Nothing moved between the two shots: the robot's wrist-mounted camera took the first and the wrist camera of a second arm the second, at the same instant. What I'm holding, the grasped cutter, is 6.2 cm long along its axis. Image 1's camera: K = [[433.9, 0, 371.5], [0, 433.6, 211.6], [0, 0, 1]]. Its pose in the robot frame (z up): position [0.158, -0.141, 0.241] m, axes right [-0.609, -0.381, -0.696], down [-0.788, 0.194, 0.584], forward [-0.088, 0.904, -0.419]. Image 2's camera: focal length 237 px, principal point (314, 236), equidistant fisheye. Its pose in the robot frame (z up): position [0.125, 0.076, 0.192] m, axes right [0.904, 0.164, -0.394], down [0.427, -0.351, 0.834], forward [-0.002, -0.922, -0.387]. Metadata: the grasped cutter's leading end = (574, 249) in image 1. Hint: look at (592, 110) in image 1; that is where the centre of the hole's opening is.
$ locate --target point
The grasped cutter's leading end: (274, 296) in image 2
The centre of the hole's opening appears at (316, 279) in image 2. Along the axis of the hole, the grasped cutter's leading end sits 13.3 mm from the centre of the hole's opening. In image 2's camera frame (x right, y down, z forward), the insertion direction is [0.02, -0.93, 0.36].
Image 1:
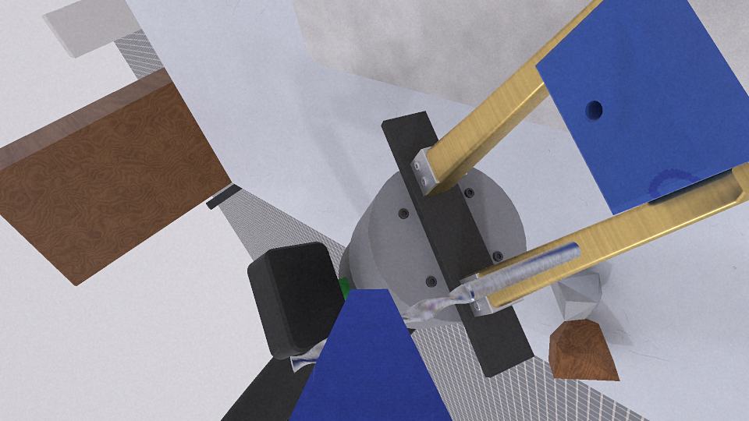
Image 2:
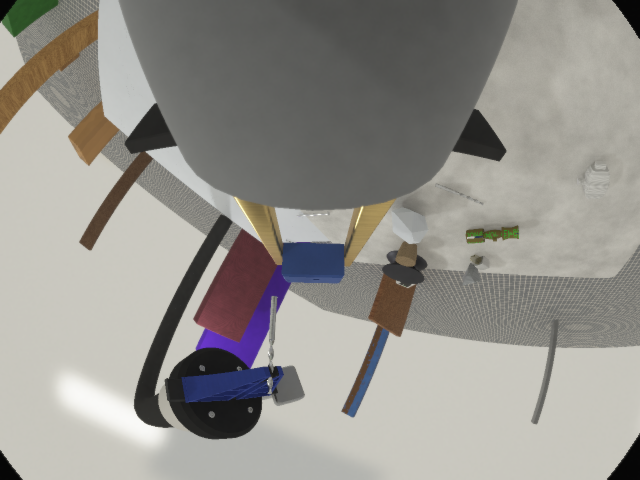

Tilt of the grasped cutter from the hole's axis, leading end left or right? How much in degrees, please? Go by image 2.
right, 0.5 deg
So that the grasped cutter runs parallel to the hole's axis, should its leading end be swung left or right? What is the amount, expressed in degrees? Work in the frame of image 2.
left, 0.5 deg
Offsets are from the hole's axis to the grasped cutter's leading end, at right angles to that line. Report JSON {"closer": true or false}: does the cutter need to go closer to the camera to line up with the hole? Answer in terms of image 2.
{"closer": false}
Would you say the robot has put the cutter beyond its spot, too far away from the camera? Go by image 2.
No
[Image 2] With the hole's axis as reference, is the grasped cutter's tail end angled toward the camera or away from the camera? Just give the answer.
toward
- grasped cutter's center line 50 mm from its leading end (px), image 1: (359, 337)
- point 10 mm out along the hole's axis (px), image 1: (560, 117)
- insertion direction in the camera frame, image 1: [0.87, -0.24, 0.42]
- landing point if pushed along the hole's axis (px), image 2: (275, 275)
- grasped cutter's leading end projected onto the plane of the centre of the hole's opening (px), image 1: (615, 232)
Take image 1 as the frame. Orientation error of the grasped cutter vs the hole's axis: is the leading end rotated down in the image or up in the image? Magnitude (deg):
up, 0.9 deg
